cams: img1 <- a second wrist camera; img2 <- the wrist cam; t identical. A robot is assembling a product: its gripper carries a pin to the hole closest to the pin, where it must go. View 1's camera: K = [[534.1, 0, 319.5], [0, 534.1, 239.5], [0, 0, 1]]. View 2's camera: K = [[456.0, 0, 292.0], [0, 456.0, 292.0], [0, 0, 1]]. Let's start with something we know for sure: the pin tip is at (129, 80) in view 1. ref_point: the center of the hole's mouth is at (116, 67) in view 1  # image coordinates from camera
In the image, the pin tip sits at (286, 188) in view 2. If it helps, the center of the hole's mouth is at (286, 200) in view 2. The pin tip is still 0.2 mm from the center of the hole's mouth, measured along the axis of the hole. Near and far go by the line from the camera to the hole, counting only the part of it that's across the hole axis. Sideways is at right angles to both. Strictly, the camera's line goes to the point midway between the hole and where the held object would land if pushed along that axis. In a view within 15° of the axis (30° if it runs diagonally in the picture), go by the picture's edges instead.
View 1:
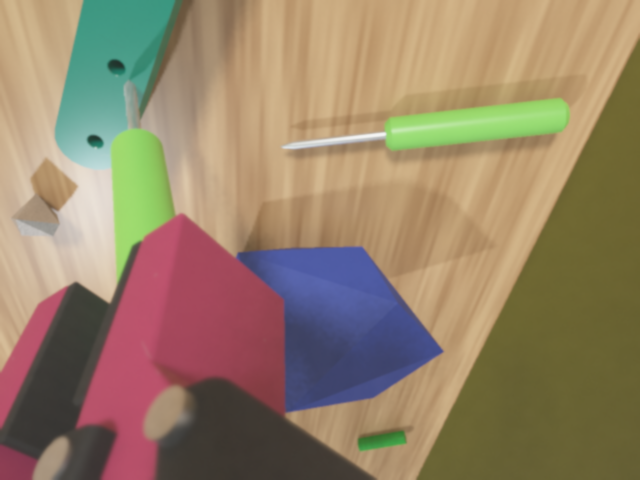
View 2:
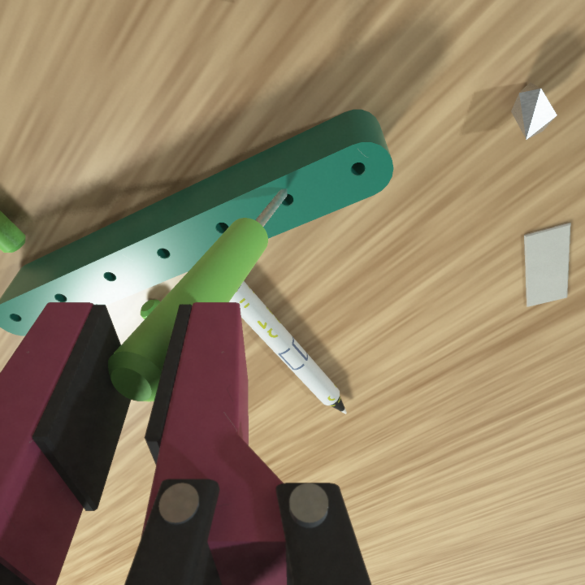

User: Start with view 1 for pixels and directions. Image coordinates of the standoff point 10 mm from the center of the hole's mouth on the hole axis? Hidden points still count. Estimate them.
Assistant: (106, 83)
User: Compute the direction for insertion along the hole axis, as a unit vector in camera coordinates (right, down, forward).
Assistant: [0.00, -0.68, 0.74]
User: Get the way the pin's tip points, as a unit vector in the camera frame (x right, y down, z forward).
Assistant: [-0.31, -0.63, 0.72]
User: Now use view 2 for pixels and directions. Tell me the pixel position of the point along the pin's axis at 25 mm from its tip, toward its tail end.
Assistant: (265, 215)
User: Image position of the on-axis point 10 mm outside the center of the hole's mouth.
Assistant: (286, 214)
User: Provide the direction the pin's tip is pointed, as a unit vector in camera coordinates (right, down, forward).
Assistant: [0.26, -0.52, 0.81]
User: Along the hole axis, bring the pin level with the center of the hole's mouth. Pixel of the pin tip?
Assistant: (286, 188)
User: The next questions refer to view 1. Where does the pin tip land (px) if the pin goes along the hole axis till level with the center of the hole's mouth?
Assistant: (129, 80)
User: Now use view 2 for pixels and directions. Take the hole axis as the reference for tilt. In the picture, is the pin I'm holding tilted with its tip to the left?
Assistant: No
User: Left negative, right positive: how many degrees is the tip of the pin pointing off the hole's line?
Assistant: 15°
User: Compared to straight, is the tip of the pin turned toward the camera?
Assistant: No
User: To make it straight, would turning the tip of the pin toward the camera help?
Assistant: Yes
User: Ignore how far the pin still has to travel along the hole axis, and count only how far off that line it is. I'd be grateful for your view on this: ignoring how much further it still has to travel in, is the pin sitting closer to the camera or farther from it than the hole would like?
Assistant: closer
